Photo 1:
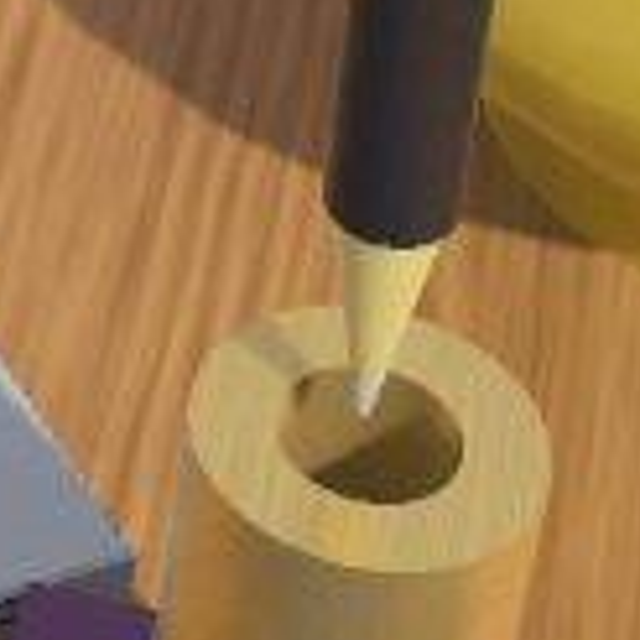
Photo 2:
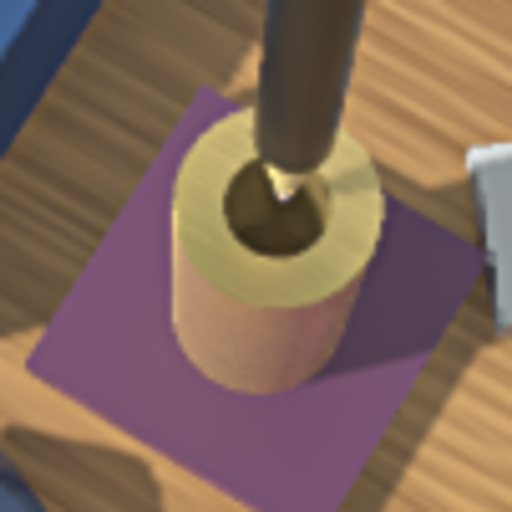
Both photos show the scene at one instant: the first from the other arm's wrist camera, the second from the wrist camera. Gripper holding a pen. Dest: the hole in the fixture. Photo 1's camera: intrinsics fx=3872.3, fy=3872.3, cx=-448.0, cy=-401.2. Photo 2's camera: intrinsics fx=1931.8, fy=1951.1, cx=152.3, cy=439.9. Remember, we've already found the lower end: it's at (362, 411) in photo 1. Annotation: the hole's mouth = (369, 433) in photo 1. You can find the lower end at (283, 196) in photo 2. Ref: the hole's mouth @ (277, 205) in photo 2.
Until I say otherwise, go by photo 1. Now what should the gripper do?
It's lined up and straight, so guide it straight in.
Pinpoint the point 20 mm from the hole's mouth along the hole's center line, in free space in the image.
(405, 244)
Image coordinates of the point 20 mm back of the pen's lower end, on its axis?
(388, 221)
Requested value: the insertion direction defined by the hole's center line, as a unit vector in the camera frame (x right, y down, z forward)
[-0.02, 0.83, 0.56]
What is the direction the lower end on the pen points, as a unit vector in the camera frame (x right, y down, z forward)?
[0.02, 0.82, 0.57]
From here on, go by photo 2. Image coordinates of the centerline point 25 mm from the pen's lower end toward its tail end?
(295, 125)
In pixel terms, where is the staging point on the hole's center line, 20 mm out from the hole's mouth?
(286, 156)
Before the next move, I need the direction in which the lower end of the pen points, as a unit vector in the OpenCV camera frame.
[0.01, 0.22, 0.98]
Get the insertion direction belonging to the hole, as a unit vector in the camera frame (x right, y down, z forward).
[0.01, 0.18, 0.98]
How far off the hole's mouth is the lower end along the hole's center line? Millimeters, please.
2.0 mm
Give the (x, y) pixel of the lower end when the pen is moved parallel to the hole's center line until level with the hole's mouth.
(282, 201)
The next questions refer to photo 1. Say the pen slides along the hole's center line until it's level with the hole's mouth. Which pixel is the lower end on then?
(359, 429)
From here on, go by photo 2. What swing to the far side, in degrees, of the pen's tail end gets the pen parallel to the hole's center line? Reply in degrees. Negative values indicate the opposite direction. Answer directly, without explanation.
-2
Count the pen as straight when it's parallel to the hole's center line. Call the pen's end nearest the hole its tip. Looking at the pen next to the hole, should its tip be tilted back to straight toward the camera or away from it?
Its tip should be tilted back away from the camera.
